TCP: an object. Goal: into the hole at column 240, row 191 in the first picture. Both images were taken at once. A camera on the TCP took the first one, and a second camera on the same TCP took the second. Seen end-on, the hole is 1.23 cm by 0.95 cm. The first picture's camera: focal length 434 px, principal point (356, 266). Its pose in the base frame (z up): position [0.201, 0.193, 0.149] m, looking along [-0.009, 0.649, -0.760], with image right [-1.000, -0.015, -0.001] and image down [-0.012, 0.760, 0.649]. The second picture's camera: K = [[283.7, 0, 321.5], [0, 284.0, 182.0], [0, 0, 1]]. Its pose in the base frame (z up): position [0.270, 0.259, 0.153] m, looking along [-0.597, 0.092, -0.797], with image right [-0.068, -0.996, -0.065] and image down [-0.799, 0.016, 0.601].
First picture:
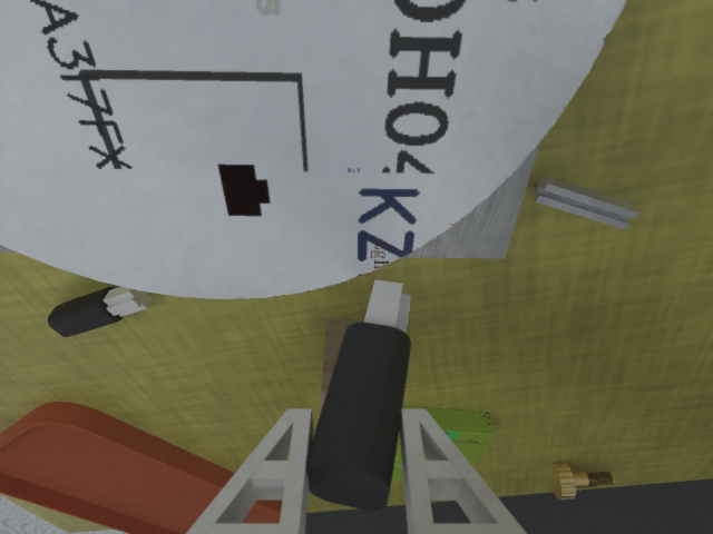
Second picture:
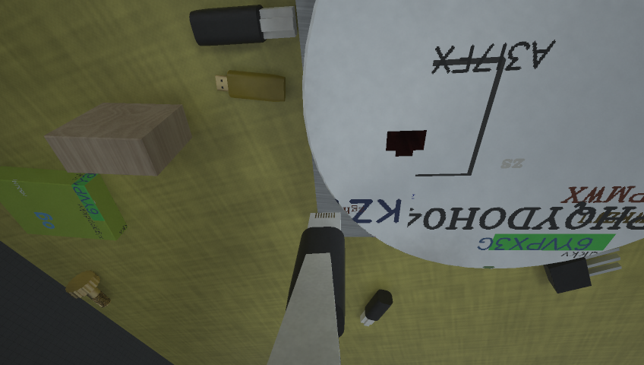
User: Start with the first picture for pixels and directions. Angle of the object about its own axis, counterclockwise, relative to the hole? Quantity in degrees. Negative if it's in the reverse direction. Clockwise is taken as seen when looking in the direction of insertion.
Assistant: 0.8
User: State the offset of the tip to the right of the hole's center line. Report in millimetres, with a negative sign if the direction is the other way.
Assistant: 35.2
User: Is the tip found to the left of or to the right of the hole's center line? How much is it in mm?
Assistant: Right, 35.2 mm
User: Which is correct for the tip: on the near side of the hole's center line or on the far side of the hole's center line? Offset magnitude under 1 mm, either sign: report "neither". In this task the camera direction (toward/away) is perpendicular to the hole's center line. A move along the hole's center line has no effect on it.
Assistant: Far side
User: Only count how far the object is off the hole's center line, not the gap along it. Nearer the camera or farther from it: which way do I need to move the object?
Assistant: Nearer the camera.
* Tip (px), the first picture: (387, 298)
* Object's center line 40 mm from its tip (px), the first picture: (353, 454)
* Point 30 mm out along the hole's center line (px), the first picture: (201, 291)
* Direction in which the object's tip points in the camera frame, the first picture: [0.20, -0.63, 0.75]
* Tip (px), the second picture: (325, 219)
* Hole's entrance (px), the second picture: (405, 140)
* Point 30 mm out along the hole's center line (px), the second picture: (427, 201)
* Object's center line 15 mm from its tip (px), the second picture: (323, 243)
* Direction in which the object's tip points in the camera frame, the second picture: [0.07, -0.43, 0.90]
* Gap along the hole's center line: 3.1 mm
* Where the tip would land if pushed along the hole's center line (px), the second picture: (326, 214)
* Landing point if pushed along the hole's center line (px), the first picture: (387, 289)
